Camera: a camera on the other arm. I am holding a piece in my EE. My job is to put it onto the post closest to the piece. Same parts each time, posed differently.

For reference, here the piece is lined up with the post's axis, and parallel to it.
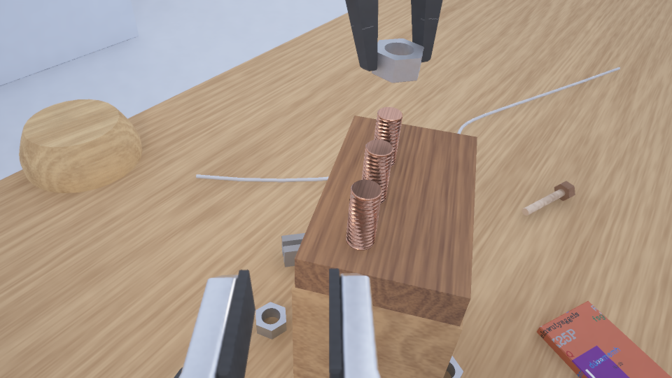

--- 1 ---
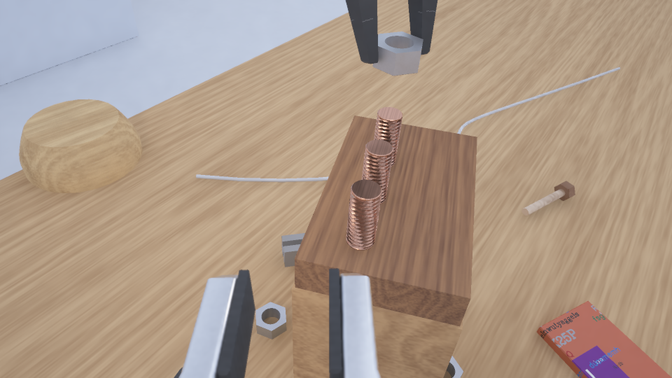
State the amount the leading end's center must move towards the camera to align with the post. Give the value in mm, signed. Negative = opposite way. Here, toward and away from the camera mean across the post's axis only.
+4.9
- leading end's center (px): (396, 64)
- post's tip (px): (390, 113)
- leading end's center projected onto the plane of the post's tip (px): (390, 107)

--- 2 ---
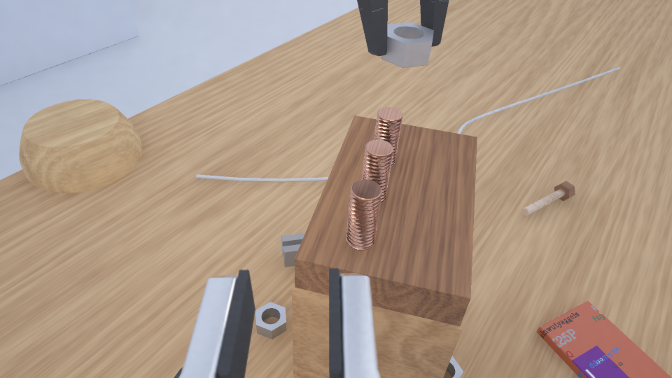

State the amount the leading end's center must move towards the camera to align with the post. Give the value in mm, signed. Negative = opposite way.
-1.6

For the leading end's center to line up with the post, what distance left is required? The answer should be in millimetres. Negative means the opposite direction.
+2.9
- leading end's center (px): (405, 56)
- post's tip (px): (390, 113)
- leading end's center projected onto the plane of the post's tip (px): (396, 115)

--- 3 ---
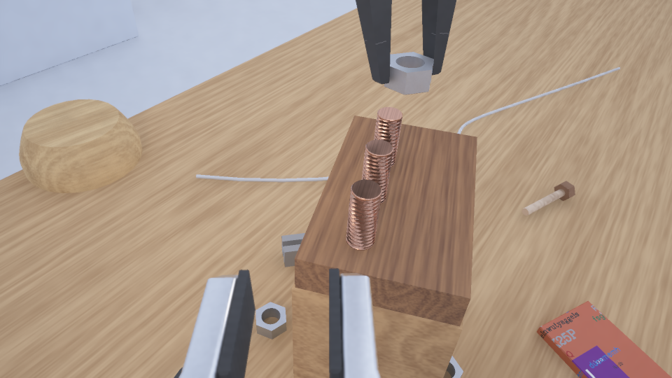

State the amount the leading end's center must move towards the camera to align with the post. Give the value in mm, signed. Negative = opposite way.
+2.7

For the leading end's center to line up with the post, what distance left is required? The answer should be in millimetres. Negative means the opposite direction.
+5.8
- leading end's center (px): (407, 83)
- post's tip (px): (390, 113)
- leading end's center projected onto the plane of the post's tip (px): (403, 111)

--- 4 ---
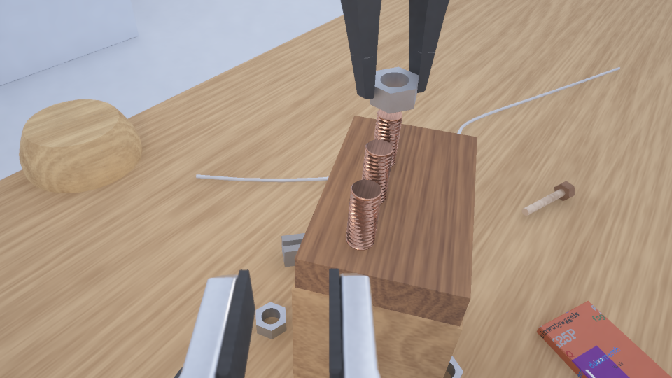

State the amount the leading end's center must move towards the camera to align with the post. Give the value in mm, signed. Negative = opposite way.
-1.6

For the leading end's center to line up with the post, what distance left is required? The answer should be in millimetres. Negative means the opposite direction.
+0.6
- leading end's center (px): (393, 100)
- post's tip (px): (390, 113)
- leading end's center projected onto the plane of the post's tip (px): (391, 115)

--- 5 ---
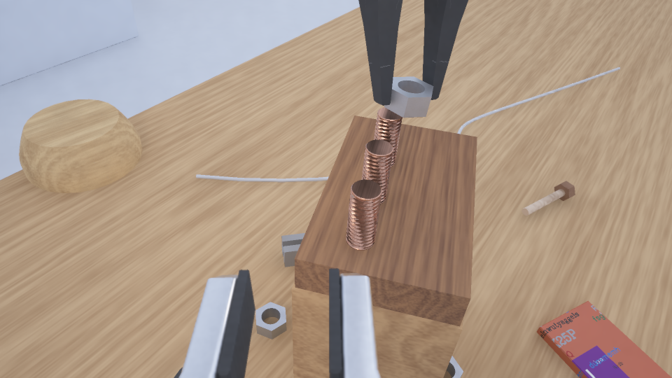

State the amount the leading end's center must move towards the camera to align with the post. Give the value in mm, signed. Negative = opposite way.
+4.7

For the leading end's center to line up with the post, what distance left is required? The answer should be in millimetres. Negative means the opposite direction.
+6.9
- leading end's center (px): (406, 106)
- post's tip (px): (390, 113)
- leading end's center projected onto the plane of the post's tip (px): (405, 109)
